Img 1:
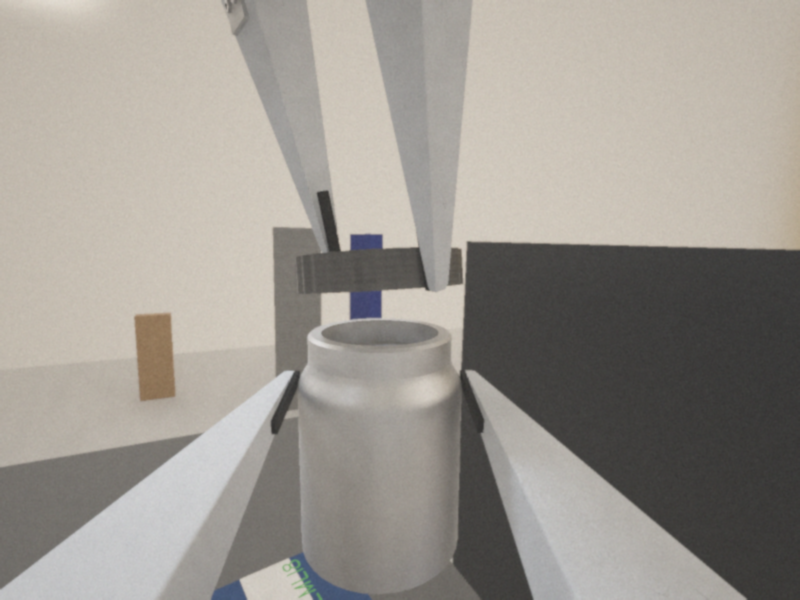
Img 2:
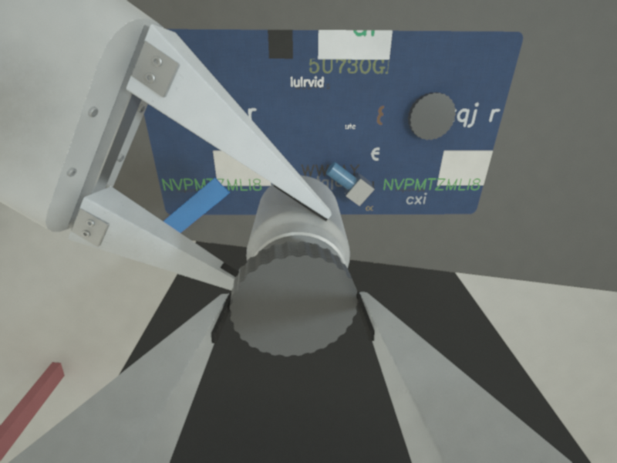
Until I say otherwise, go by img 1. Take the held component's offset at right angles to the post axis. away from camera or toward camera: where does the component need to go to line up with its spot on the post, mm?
away from camera, 3.0 mm

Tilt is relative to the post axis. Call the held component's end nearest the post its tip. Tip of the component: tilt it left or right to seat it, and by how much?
Left by 3°

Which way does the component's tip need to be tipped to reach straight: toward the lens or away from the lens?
Away from the lens, by 5°.

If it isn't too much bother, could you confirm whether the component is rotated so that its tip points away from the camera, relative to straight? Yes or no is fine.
No
